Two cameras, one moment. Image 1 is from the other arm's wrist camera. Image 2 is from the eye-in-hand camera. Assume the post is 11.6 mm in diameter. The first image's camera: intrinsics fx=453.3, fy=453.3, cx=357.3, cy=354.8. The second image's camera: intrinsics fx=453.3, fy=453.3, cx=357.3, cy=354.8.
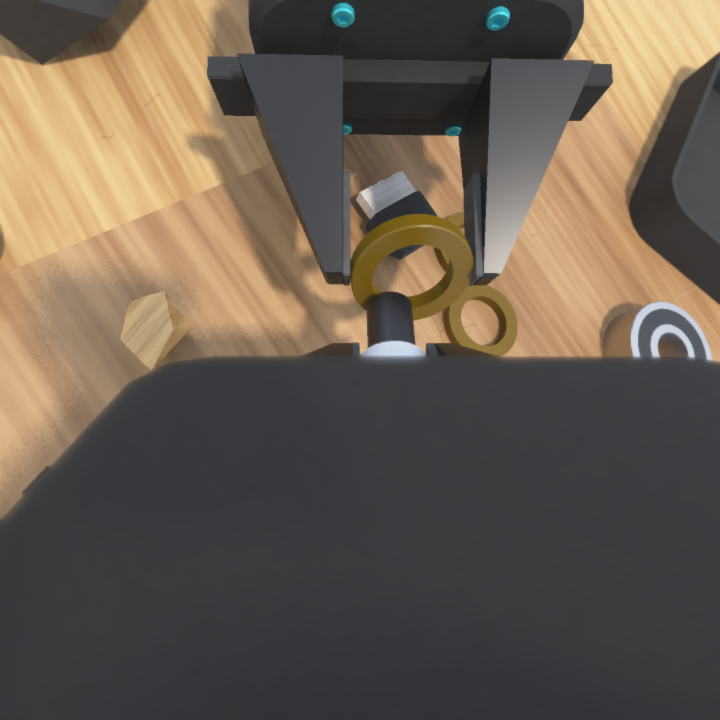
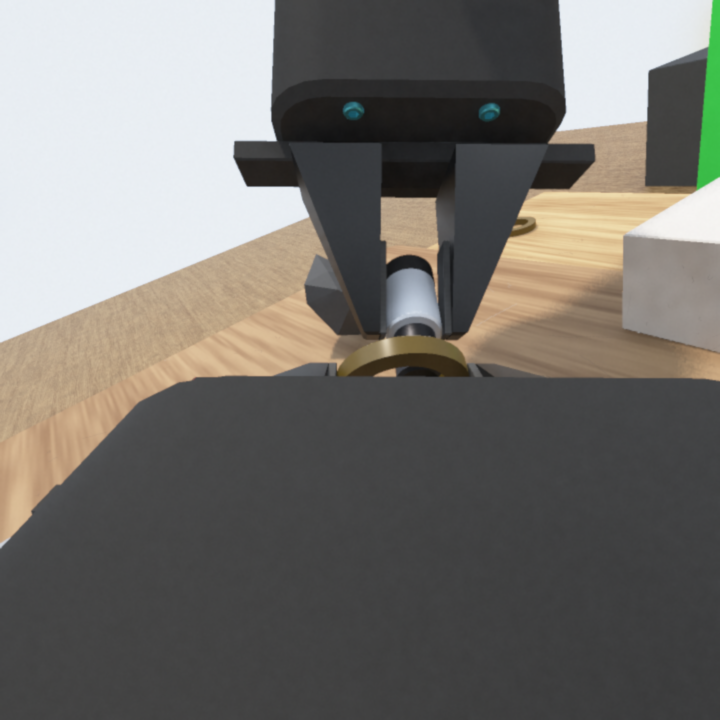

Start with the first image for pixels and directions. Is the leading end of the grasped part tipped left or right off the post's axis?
right
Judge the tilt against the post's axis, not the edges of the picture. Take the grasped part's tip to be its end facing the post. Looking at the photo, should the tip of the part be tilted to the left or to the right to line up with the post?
To the left.
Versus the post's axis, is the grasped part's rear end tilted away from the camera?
yes
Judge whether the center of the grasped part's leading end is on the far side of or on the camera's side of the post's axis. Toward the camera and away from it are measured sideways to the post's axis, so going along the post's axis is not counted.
camera's side
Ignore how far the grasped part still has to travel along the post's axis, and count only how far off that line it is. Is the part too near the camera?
Yes
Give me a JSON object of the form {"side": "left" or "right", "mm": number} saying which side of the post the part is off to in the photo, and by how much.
{"side": "right", "mm": 6}
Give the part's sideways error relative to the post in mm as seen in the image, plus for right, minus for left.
+6 mm
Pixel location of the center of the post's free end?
(388, 303)
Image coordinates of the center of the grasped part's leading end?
(412, 278)
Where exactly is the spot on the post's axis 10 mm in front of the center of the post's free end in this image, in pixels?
(387, 274)
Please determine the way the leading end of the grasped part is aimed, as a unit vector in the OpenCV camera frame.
[0.10, 0.76, -0.64]
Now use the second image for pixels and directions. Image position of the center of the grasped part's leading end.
(400, 373)
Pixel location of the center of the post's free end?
(419, 381)
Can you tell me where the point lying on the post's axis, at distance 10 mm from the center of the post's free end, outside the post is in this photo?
(423, 415)
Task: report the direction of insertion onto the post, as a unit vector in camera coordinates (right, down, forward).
[0.00, -0.74, 0.67]
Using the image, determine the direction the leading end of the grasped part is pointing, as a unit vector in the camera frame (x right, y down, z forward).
[-0.08, -0.83, 0.56]
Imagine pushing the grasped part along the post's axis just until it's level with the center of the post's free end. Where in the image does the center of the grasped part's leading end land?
(399, 364)
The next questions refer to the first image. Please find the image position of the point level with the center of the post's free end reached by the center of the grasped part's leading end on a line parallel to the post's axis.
(413, 287)
